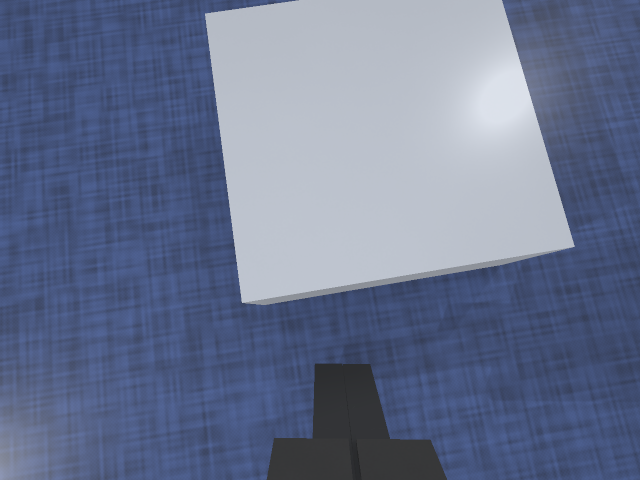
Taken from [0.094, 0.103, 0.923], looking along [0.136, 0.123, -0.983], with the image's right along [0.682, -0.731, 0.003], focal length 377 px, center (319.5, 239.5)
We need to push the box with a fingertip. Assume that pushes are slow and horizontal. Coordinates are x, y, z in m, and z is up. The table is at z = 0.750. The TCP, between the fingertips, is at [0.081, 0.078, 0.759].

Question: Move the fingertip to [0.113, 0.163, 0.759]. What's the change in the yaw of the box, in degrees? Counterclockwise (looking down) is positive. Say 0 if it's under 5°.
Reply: -37

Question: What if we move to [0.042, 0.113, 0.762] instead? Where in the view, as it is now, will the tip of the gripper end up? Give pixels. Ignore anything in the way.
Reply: [212, 389]
